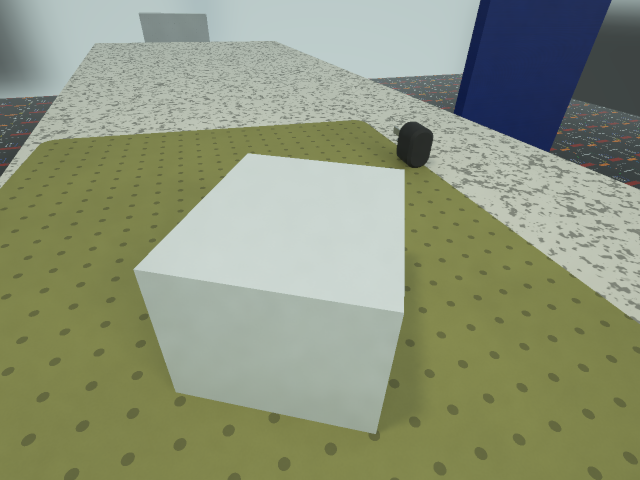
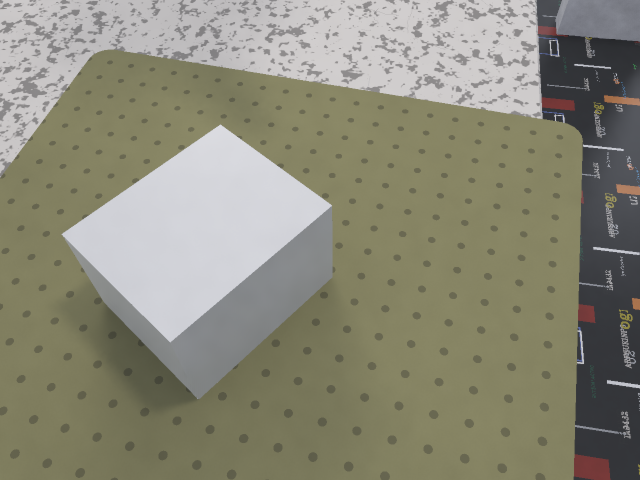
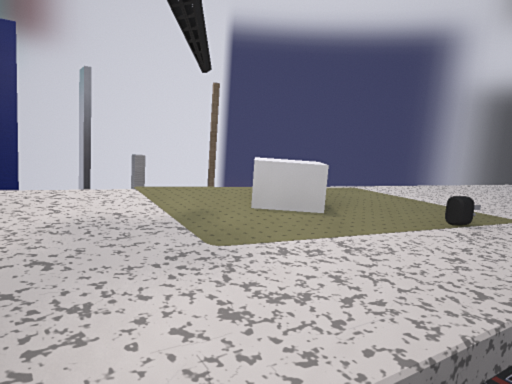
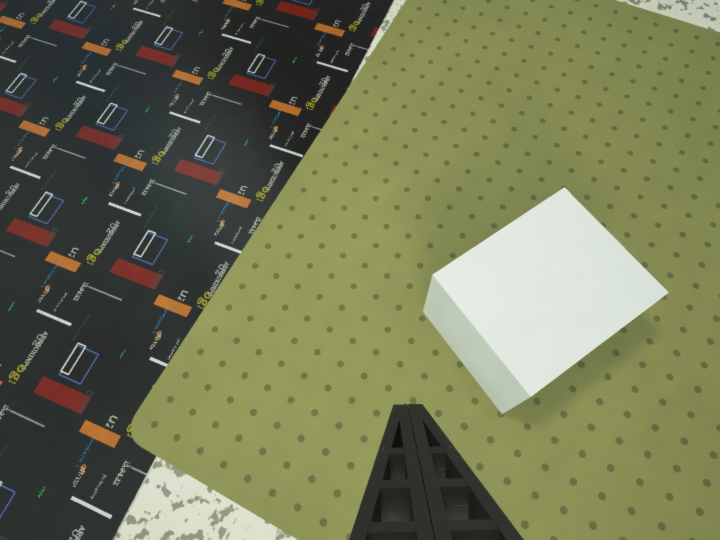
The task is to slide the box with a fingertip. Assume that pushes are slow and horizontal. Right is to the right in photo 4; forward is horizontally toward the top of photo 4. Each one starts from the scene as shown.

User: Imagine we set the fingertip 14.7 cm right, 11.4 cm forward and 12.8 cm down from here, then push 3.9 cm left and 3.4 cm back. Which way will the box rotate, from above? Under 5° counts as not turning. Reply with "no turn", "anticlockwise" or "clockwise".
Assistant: clockwise

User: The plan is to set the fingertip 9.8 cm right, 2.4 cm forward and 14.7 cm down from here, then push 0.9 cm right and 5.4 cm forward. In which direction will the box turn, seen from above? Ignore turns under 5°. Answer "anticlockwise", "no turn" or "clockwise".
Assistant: anticlockwise

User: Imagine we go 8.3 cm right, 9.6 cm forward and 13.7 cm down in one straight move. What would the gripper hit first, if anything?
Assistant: The box

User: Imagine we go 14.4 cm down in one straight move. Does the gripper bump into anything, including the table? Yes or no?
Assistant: No

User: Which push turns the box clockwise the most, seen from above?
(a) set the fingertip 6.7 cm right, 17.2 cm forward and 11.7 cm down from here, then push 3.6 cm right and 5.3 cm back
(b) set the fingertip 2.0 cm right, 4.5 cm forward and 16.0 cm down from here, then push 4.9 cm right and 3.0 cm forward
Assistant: (a)

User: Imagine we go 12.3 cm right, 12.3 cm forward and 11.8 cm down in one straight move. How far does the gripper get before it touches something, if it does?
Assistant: About 19.1 cm
